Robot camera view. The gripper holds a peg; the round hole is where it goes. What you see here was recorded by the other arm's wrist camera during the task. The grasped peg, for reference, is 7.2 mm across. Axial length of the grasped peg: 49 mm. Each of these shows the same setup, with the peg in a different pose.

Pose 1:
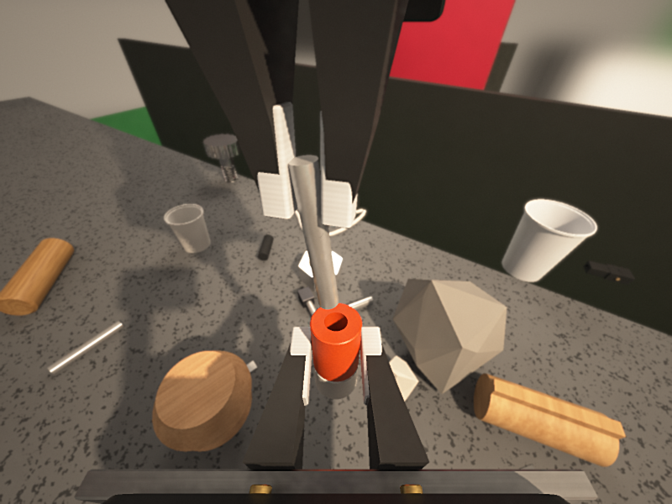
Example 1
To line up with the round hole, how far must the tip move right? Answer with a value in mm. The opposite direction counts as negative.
2.5

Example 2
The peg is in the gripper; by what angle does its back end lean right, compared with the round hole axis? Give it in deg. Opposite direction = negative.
-6

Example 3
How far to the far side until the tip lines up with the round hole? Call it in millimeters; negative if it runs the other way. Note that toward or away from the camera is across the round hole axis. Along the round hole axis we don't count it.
-0.9
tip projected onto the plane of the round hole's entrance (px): x=329, y=319
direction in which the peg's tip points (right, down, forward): [0.11, 0.79, 0.60]
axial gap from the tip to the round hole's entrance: 9.7 mm

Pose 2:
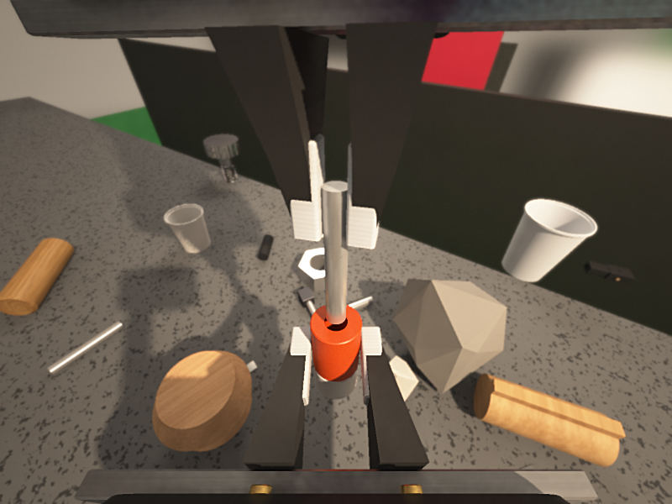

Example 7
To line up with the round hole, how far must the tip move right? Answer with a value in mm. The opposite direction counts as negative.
0.0

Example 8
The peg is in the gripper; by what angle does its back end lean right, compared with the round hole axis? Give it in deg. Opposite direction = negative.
0

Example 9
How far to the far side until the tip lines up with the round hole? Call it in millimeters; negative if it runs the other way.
0.0
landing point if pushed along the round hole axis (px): x=335, y=321
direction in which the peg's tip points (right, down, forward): [0.00, 0.81, 0.59]
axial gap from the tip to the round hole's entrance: 2.9 mm

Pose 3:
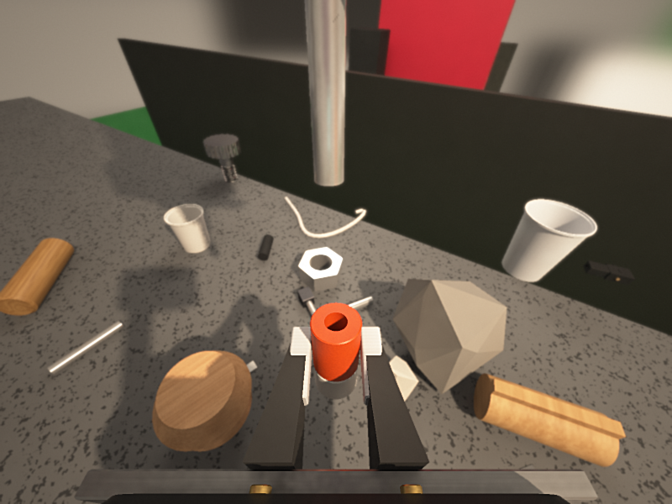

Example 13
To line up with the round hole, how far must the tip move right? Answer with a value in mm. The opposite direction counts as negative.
1.7

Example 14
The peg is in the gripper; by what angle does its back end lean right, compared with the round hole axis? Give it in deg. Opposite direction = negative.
0

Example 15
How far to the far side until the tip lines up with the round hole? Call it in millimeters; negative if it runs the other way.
0.8
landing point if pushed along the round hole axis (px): x=331, y=323
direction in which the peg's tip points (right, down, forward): [0.00, 0.81, 0.59]
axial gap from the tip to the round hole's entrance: 53.7 mm

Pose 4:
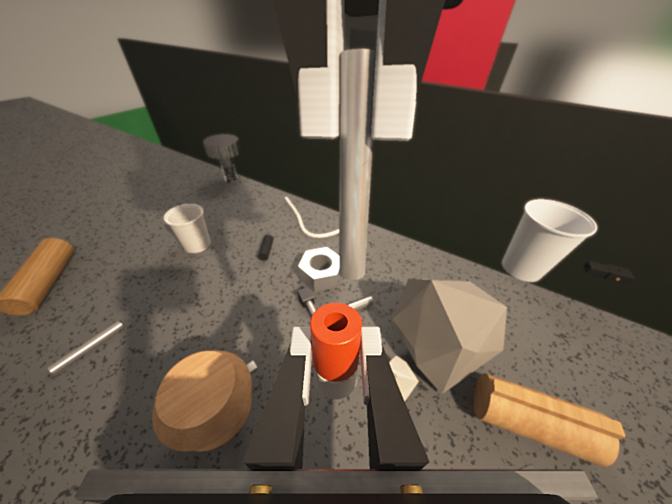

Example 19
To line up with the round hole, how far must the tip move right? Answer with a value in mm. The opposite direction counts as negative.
-4.6

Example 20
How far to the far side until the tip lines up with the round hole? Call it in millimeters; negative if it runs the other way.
7.5
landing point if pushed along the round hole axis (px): x=348, y=339
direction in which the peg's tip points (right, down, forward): [0.00, 0.89, 0.46]
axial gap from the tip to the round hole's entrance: 30.0 mm

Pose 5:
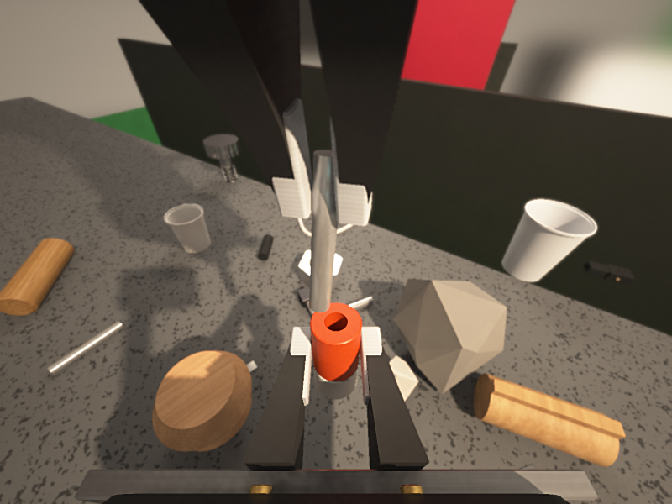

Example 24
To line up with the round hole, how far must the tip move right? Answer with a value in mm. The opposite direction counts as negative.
5.6

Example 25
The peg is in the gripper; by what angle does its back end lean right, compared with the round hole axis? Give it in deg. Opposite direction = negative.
5

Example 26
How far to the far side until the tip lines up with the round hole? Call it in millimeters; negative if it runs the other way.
1.6
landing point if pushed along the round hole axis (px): x=320, y=325
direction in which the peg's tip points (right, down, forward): [-0.08, 0.84, 0.54]
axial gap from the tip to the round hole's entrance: 10.8 mm

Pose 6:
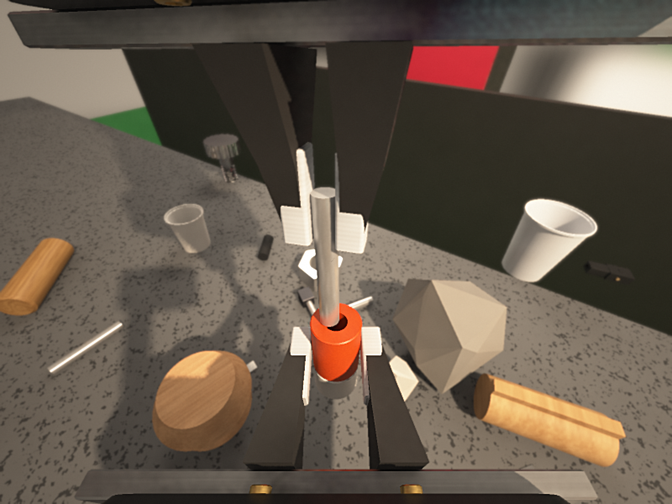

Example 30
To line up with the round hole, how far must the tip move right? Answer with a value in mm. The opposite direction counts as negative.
2.3

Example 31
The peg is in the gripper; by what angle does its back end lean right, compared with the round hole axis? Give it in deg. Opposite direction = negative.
-1

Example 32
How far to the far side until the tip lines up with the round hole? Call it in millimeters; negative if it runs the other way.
-0.7
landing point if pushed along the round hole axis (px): x=329, y=320
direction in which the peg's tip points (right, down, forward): [0.01, 0.81, 0.59]
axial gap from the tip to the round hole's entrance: 0.9 mm

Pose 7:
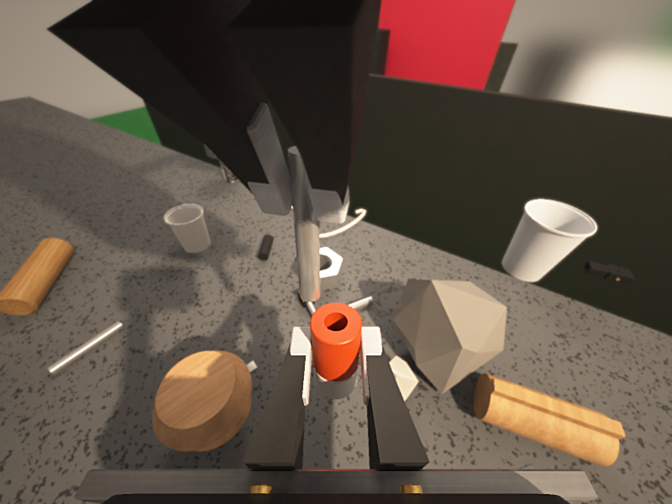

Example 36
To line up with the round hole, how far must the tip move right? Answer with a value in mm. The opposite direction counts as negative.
8.8

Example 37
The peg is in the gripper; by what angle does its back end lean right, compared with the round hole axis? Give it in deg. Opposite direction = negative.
1

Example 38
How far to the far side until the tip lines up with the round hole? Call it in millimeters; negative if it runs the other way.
-3.3
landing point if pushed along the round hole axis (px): x=311, y=315
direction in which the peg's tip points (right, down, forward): [-0.03, 0.79, 0.61]
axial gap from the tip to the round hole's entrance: 11.3 mm
